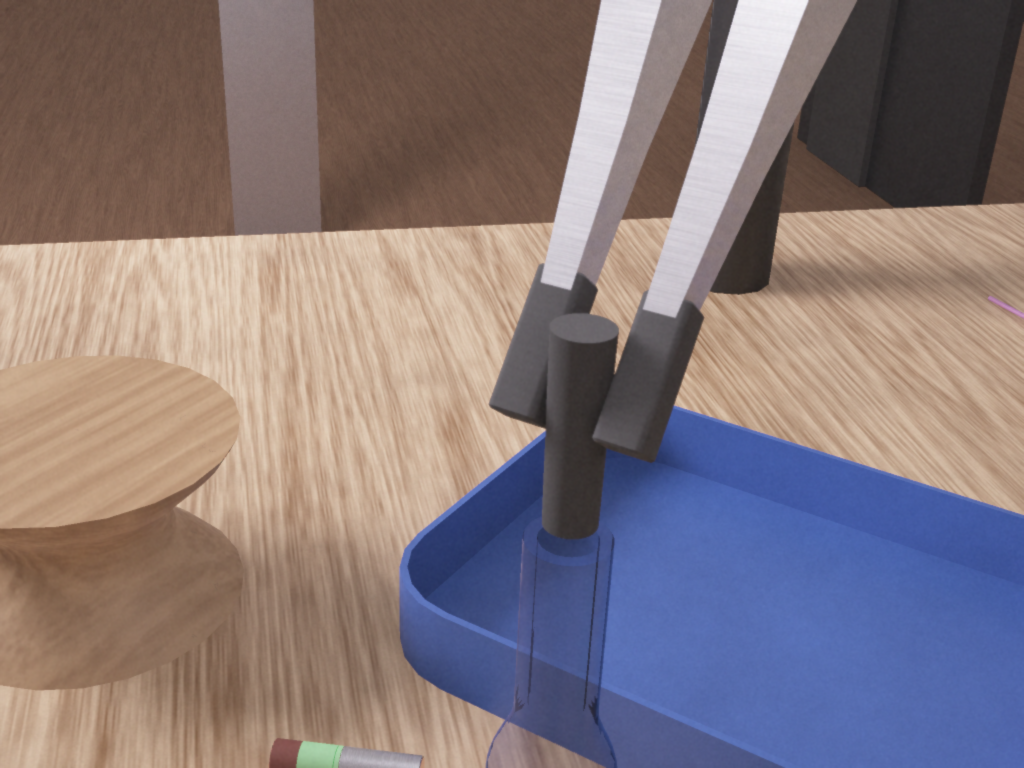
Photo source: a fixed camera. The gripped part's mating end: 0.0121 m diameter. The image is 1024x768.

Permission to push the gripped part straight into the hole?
Yes. It's lined up and straight, so push it straight in.
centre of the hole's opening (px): (568, 538)
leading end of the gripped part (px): (570, 523)
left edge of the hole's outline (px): (537, 536)
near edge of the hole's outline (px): (567, 557)
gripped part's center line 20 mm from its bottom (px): (576, 436)
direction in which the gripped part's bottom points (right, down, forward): [-0.04, 0.88, 0.47]
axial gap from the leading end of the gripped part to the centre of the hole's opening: 3.7 mm
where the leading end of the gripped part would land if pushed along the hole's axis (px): (569, 538)
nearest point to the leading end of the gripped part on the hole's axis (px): (569, 523)
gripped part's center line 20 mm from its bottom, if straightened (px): (576, 437)
